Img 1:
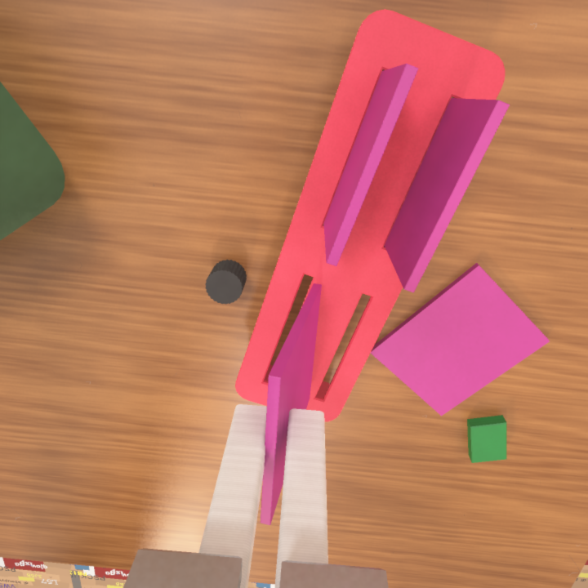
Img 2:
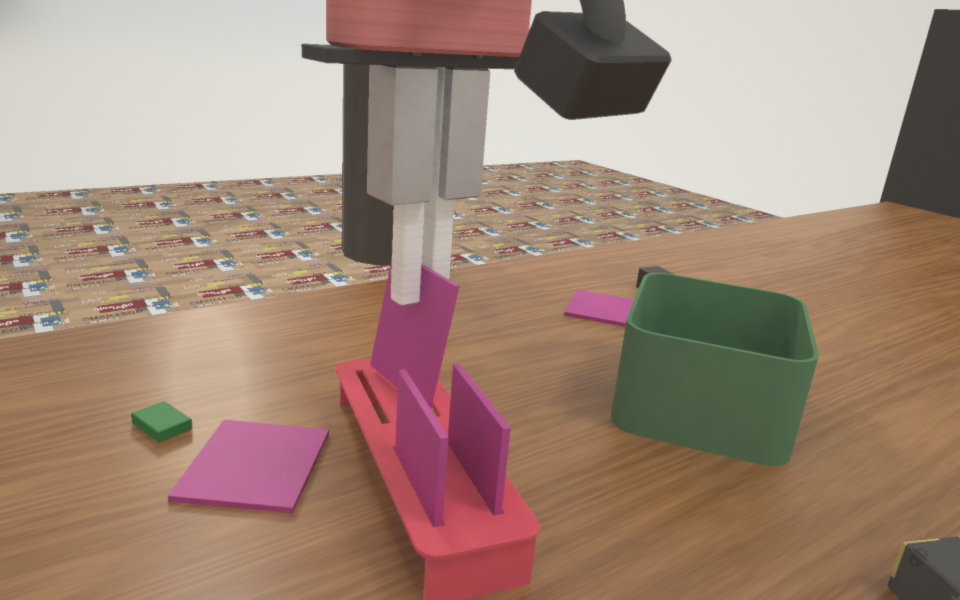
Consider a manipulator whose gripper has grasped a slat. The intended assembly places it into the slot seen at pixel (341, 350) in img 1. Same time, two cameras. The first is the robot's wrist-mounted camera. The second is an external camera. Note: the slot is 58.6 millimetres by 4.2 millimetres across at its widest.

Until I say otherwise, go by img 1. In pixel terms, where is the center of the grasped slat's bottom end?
(311, 343)

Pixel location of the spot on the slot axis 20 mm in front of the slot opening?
(344, 377)

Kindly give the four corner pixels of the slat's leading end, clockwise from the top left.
(313, 283), (321, 284), (309, 397), (302, 396)

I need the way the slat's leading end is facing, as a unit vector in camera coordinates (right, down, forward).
[0.21, -0.38, 0.90]

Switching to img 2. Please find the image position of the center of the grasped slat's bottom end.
(398, 386)

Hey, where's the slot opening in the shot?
(372, 394)

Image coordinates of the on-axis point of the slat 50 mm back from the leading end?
(417, 299)

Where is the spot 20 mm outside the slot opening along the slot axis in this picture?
(372, 360)

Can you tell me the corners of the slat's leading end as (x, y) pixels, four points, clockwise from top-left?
(369, 364), (375, 364), (430, 411), (425, 411)

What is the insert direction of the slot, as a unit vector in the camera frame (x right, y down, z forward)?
[-0.08, 0.93, 0.36]

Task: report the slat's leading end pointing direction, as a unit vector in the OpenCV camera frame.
[-0.23, 0.94, 0.26]

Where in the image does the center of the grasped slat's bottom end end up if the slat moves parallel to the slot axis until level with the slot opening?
(398, 391)

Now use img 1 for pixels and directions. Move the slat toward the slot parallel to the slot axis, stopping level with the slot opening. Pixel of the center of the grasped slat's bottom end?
(311, 340)

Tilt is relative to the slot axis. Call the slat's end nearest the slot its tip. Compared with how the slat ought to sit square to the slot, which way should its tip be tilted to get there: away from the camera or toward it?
Toward it

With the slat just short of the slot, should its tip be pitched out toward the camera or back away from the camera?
Out toward the camera

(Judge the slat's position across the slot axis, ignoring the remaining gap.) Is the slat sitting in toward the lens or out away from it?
in

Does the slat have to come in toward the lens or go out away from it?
out

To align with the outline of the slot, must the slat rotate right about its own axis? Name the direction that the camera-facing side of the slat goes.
Yes

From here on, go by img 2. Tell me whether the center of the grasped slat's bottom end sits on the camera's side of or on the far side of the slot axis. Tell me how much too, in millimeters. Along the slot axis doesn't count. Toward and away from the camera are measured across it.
Far side, 3.5 mm

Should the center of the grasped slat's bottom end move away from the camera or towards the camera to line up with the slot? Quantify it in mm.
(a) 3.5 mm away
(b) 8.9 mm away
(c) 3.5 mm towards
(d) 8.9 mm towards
c
